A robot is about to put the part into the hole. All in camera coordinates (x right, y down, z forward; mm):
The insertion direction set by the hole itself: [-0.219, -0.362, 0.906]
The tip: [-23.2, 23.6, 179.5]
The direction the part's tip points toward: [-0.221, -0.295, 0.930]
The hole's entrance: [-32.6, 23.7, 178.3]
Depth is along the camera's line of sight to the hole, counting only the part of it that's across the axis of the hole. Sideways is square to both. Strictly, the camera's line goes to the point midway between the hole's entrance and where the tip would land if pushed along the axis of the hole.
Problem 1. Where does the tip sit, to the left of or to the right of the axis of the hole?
right
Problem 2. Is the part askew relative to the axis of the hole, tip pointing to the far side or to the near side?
far side
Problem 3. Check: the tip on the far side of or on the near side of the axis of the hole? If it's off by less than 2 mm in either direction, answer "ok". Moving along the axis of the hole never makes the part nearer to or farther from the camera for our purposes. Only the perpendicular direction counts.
ok
